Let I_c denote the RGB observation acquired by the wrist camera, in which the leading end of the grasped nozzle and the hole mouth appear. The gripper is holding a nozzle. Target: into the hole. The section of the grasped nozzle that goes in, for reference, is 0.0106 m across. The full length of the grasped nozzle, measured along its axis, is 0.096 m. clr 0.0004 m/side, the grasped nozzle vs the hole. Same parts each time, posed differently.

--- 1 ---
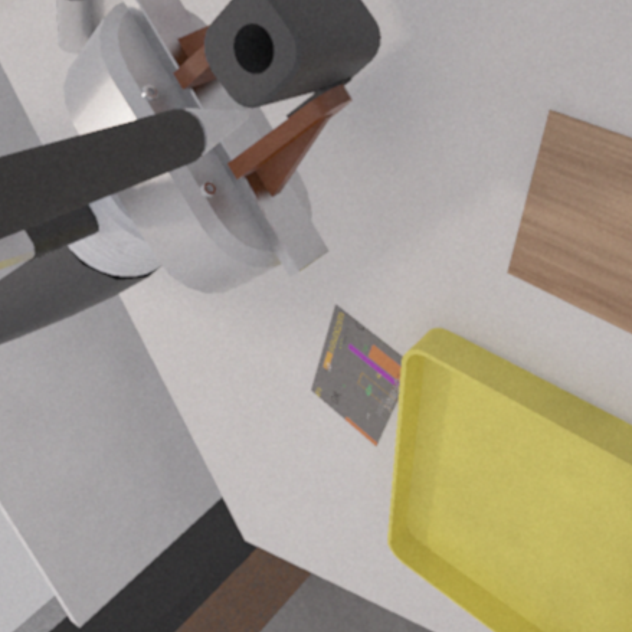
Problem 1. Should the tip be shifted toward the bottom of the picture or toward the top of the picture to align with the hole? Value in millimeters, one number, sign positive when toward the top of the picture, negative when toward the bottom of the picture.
13.8

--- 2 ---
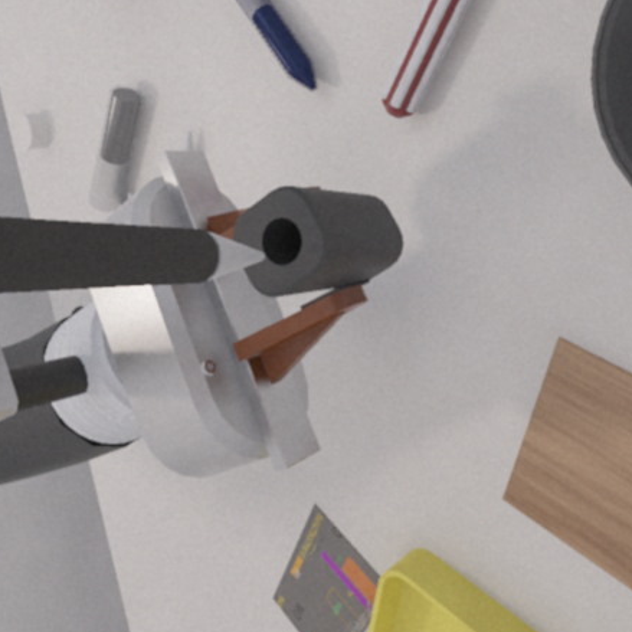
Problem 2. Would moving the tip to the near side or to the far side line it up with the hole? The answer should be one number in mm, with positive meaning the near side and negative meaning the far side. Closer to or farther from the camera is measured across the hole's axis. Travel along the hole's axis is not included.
2.6
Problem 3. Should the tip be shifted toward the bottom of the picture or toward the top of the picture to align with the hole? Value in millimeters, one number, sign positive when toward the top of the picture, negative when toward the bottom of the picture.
3.3

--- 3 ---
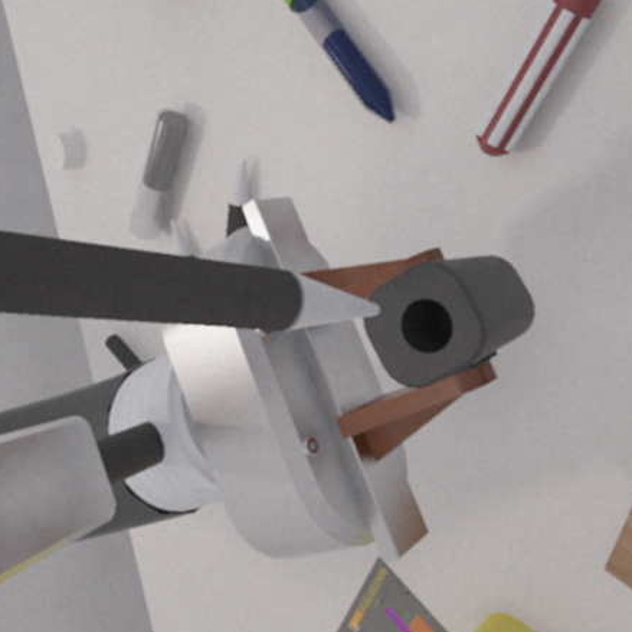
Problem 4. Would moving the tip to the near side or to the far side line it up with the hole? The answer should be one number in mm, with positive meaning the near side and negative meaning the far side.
6.2
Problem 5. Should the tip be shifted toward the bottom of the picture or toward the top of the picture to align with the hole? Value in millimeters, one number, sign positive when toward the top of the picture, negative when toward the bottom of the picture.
-5.9

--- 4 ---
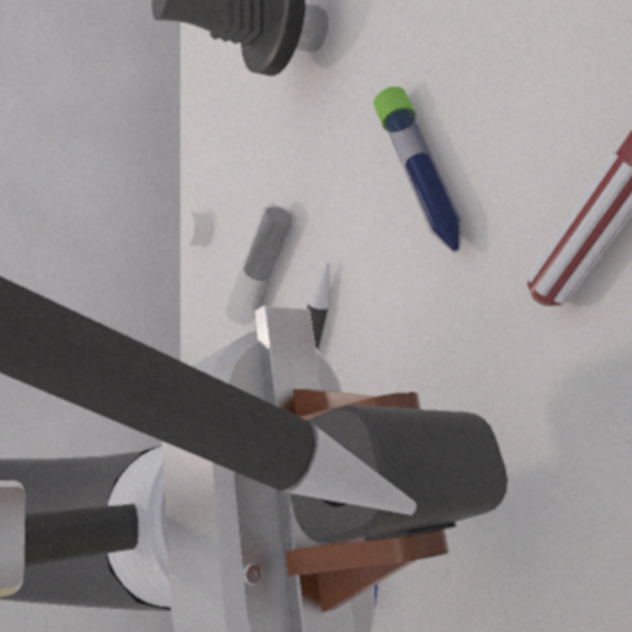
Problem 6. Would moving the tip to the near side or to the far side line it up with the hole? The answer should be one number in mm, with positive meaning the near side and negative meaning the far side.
-19.9
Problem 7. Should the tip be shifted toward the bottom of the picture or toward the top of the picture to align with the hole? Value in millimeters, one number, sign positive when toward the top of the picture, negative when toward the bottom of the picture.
6.4
